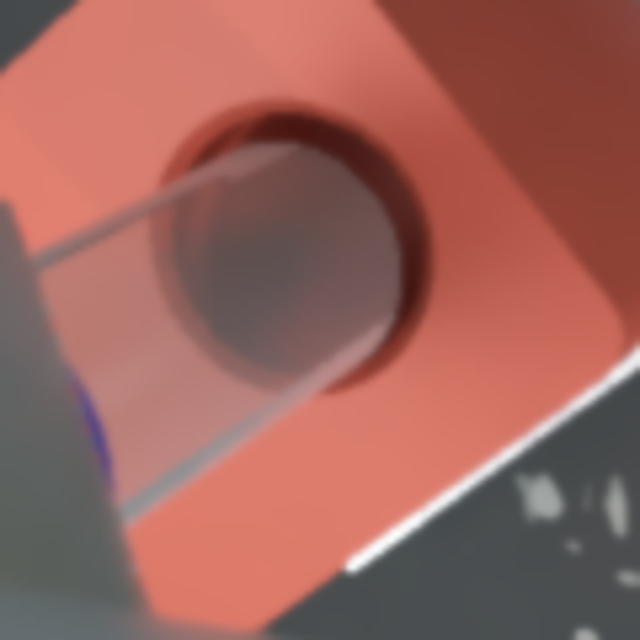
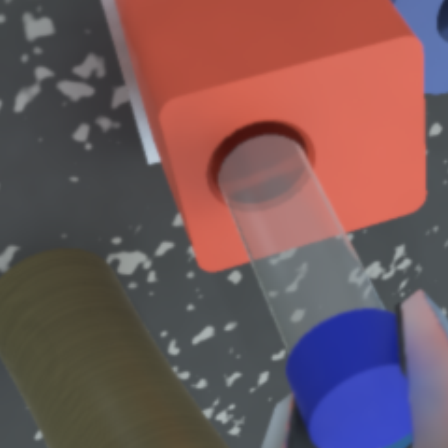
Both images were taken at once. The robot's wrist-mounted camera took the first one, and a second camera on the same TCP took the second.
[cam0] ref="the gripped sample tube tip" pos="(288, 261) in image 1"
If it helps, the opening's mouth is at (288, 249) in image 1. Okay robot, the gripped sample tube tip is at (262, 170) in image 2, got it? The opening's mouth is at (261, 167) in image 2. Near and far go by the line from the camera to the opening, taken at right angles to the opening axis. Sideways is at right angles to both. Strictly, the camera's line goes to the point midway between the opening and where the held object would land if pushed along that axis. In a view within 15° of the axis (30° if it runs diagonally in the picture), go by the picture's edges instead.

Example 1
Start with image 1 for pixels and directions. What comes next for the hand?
It's lined up and straight, so push it straight in.
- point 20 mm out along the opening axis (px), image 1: (181, 312)
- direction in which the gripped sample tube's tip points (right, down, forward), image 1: [0.50, -0.26, 0.83]
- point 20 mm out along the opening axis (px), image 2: (289, 226)
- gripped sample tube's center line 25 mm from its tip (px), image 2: (297, 246)
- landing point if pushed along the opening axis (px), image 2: (259, 164)
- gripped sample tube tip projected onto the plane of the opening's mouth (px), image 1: (298, 254)

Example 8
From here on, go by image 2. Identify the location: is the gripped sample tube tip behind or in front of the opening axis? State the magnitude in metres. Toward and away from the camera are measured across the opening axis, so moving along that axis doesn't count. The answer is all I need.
0.0009 m in front
